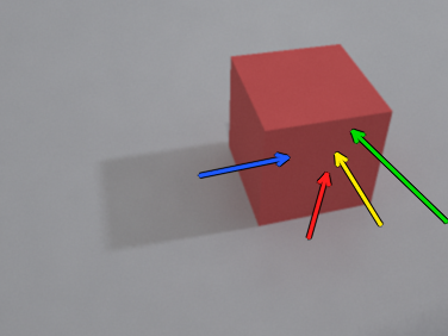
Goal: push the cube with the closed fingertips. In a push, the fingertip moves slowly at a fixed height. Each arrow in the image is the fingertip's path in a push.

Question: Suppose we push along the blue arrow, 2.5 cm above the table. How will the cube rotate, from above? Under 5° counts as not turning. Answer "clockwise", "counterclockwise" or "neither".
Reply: counterclockwise
